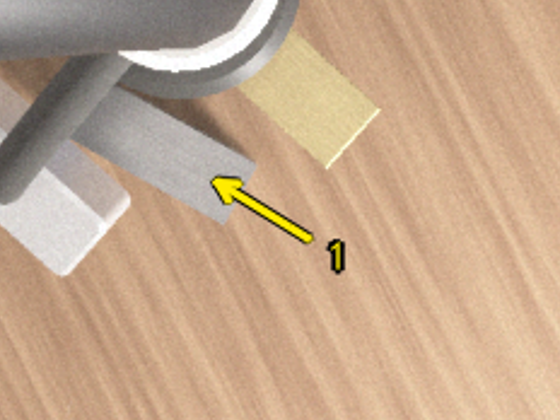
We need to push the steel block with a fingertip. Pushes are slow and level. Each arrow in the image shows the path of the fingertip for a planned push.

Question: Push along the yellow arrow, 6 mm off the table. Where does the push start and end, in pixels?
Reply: From [308, 238] to [217, 181]

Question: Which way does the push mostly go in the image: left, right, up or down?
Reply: left

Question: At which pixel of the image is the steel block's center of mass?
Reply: [158, 146]

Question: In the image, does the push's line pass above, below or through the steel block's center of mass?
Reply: Through it

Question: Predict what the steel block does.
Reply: It slides along with almost no turn.
